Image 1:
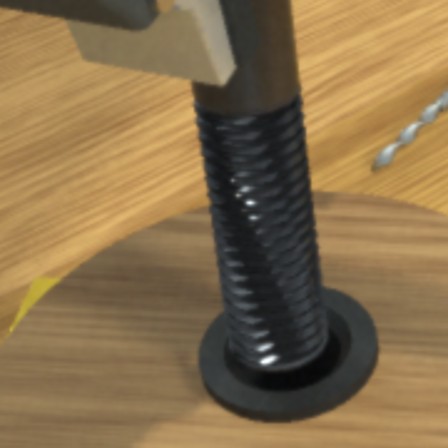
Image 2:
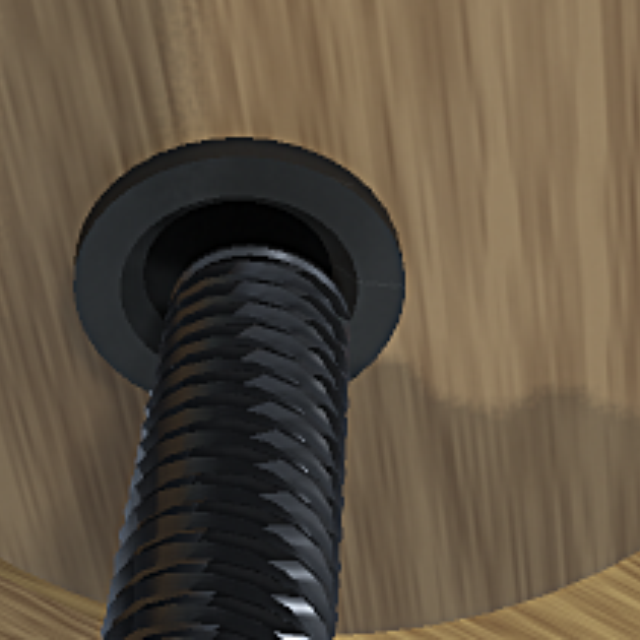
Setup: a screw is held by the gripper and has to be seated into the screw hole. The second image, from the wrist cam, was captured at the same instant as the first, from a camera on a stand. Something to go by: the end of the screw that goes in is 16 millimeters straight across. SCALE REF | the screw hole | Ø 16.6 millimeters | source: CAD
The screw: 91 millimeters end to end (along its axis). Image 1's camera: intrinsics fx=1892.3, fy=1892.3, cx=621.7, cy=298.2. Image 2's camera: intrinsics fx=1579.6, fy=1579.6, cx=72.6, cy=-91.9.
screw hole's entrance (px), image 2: (238, 291)
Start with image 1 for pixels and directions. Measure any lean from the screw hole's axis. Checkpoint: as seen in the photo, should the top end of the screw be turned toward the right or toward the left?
left
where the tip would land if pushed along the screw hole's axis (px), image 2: (258, 295)
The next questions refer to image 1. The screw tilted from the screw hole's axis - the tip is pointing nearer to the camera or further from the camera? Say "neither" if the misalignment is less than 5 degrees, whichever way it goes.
nearer
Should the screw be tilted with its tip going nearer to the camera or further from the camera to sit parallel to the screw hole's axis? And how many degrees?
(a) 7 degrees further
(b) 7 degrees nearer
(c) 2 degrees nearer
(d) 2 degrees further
a
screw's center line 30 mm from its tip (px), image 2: (222, 606)
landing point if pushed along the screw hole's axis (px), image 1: (281, 352)
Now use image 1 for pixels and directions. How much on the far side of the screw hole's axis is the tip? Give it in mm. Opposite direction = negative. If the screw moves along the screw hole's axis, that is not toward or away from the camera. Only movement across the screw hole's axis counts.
-1
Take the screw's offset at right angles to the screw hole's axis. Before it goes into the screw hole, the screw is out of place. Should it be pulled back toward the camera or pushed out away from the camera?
Pushed out
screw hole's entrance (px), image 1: (287, 345)
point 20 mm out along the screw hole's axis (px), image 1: (268, 254)
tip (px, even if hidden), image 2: (259, 312)
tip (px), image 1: (279, 343)
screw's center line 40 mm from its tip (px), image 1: (251, 129)
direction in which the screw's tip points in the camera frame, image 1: [-0.01, 0.80, 0.60]
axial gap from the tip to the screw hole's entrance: 2 mm
